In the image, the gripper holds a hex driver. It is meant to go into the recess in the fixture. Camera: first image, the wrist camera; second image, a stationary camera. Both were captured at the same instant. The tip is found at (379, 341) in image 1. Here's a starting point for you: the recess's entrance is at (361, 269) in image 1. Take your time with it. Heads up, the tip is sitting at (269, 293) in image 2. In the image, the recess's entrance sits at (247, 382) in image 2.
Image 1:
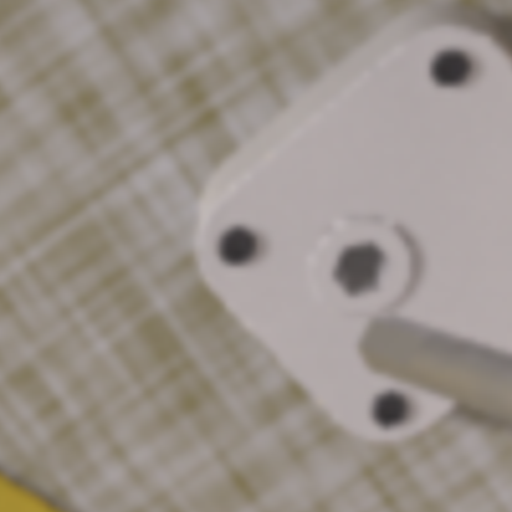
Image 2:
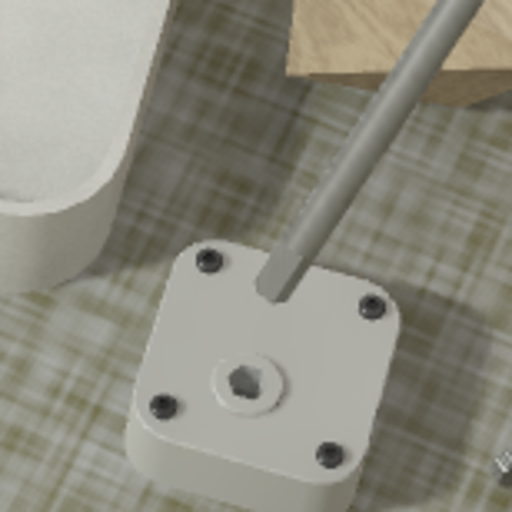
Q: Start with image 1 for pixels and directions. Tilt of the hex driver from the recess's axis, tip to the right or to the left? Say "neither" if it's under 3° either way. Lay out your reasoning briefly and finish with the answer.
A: Tip at (379, 341)
10 mm back along its center line: (436, 361)
If it were straight, that would be at (385, 377)
The difference has a component of 53.3 px to the right
At about 10.26 px/mm, that's 53.3 / 10.26 = 5.2 mm
Its back end leans asin(5.2 / 10) = 31° that way, so its tip points to the left
Final answer: Left

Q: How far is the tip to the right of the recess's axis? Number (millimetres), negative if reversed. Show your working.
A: Tip at (379, 341), recess at (361, 269)
Gap along the axis ≈ 25.0 mm
Pushed straight in, it lands at (367, 263)
Its miss has a component of 6.1 px to the right
Scale that way ≈ 9.05 px/mm
Offset = 6.1 / 9.05 = 0.7 mm
Final answer: 0.7

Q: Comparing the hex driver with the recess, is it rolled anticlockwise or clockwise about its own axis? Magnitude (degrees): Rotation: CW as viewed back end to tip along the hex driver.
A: Clockwise, 15°
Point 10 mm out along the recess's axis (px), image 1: (366, 298)
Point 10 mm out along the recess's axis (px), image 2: (256, 349)
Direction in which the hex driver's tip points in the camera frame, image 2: [-0.43, 0.76, 0.48]
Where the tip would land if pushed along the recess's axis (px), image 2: (248, 377)
